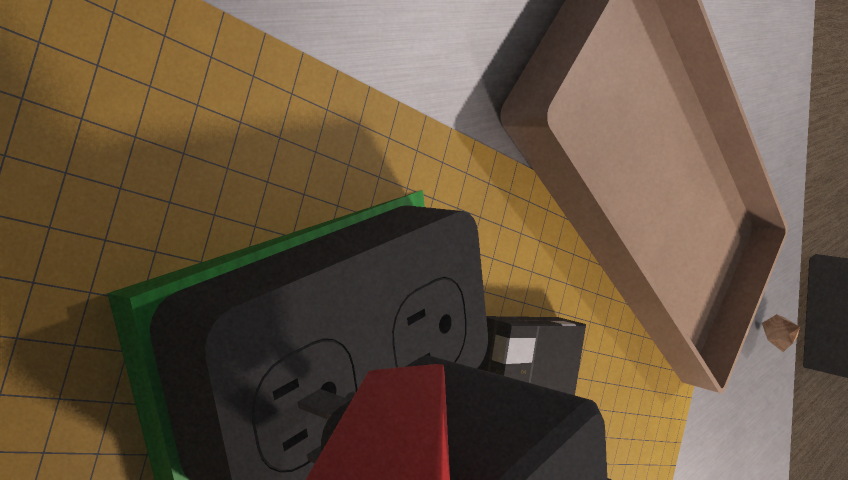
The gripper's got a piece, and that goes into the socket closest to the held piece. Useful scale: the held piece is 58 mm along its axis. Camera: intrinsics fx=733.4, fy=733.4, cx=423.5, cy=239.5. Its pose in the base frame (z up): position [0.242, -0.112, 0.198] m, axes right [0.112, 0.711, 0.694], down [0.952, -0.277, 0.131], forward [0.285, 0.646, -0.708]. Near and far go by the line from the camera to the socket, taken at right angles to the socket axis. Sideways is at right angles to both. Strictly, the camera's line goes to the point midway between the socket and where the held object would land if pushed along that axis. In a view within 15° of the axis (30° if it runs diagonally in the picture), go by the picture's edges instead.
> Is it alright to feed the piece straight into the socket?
Yes. It's lined up and straight, so slide it straight in.

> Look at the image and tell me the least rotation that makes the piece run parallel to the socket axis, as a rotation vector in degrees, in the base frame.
[0, 0, 0]

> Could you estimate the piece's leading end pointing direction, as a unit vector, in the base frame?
[0.00, -0.09, -1.00]

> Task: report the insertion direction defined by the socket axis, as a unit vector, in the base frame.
[0.00, -0.09, -1.00]
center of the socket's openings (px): (308,404)
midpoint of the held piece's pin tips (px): (330,413)
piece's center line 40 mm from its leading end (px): (475,469)
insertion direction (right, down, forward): [-0.75, -0.11, 0.65]
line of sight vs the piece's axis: 45.9°
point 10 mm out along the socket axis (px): (338,415)
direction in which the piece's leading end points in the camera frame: [-0.75, -0.11, 0.65]
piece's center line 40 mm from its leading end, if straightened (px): (475,469)
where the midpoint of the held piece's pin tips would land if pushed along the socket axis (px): (308,404)
